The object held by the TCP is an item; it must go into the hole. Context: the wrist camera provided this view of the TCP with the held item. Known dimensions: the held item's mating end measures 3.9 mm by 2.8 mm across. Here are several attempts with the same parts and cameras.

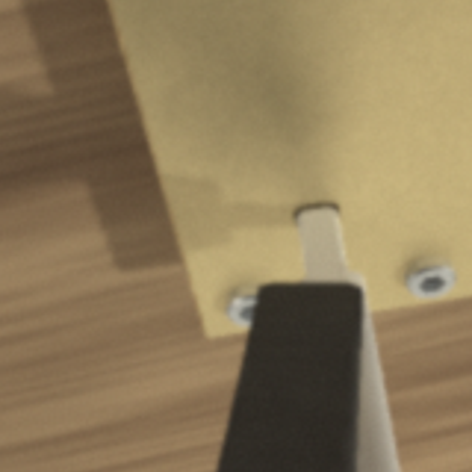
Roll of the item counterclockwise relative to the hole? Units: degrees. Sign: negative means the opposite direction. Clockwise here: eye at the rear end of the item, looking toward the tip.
0
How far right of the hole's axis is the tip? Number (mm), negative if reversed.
0.0
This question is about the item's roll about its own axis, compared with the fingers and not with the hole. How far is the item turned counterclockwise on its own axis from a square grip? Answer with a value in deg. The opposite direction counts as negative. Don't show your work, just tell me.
0
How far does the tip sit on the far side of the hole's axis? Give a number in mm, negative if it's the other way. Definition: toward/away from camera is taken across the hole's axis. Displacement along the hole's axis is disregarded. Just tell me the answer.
0.0
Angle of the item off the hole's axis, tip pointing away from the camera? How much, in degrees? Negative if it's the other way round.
0
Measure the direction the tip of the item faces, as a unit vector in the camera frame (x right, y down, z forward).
[-0.19, -0.79, 0.58]

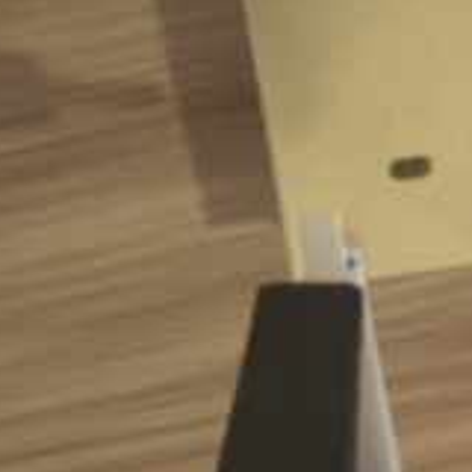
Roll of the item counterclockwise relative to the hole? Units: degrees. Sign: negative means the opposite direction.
1
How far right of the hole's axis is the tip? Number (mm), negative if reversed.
-9.7
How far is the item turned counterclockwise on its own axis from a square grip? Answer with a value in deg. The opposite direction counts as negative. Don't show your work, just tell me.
0
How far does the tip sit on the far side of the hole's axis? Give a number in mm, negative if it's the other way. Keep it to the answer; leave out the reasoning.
-3.0
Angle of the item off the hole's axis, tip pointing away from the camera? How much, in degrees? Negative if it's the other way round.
0
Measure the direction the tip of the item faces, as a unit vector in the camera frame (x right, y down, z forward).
[-0.19, -0.79, 0.58]

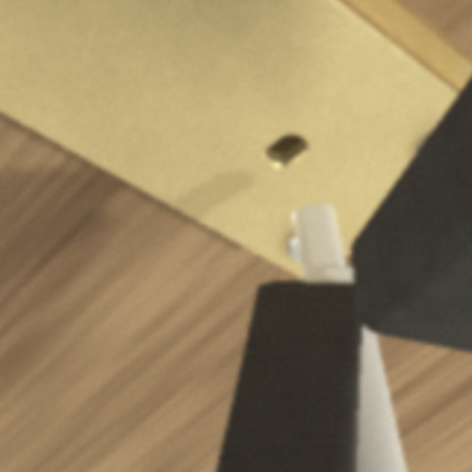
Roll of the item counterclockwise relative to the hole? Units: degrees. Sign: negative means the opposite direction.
-37
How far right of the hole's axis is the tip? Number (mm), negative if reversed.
1.5
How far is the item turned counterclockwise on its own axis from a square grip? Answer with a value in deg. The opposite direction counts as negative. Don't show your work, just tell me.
1
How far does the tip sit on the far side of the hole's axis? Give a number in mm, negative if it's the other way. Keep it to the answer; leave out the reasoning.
-0.3
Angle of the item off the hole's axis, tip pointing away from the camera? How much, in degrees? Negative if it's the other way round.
-2
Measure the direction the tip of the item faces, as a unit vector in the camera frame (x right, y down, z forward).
[-0.22, -0.81, 0.54]

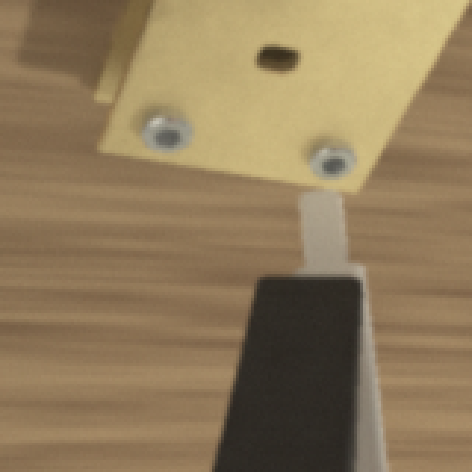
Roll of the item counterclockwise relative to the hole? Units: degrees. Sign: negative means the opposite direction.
27
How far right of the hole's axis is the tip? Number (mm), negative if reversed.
1.3
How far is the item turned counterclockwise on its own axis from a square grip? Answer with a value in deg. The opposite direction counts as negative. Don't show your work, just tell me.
0
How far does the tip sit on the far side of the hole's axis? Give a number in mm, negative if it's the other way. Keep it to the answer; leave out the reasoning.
1.3
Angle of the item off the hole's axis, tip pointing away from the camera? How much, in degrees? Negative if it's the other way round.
-9
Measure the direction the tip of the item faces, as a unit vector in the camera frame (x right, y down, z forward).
[-0.14, -0.89, 0.44]

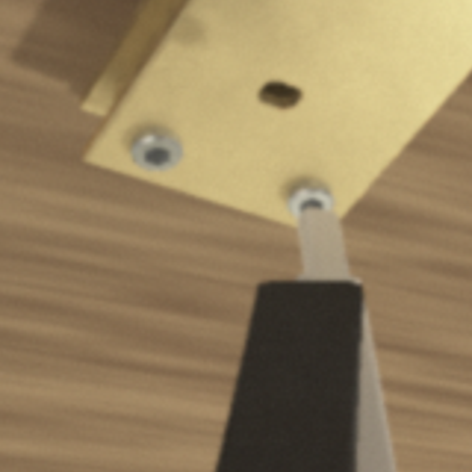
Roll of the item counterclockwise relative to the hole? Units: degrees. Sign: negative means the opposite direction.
12
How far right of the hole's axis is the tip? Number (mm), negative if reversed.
1.7
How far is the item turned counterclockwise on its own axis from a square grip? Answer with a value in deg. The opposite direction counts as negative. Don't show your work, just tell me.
-26
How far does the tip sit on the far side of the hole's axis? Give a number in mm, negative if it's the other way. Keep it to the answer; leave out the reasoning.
1.1
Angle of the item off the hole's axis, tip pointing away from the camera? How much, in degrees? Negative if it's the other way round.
0
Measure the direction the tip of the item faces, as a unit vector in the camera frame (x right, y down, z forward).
[-0.19, -0.79, 0.58]

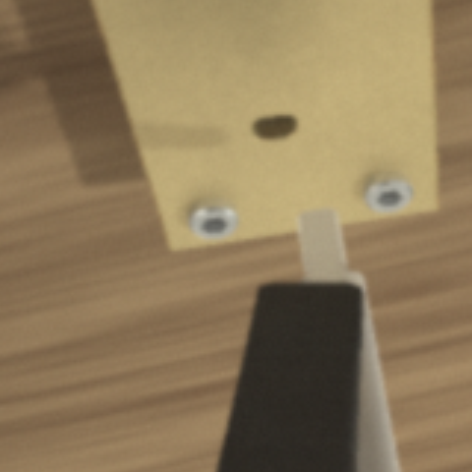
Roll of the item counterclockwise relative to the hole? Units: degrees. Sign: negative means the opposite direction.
0
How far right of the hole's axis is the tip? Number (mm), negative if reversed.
2.6
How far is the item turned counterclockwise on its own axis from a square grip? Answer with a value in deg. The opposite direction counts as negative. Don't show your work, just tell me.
0
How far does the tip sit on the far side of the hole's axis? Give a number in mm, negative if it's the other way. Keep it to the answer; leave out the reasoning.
1.9
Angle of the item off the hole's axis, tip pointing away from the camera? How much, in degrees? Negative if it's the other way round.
2
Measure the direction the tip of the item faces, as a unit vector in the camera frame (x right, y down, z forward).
[-0.19, -0.79, 0.58]
